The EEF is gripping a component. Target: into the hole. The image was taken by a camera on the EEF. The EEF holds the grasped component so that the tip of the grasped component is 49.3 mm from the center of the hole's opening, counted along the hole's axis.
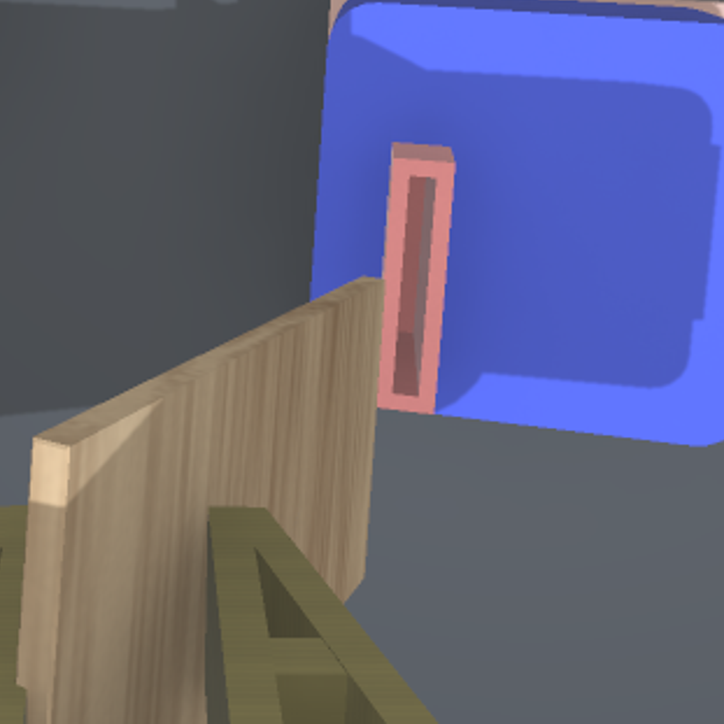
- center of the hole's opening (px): x=414, y=287
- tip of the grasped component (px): x=364, y=425
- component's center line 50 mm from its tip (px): x=167, y=600
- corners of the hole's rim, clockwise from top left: x=409, y=175, x=436, y=178, x=418, y=396, x=392, y=393
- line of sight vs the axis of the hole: 18.7 deg
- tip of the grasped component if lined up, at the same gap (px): x=427, y=430
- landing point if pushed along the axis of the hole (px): x=367, y=284

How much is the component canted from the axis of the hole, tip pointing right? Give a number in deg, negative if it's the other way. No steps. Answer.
15.8

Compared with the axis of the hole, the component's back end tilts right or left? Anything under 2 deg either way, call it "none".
left

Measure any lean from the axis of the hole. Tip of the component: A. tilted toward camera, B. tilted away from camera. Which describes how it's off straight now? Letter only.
B

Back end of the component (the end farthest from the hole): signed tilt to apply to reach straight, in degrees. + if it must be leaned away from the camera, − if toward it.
9.6°
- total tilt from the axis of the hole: 18.5 deg
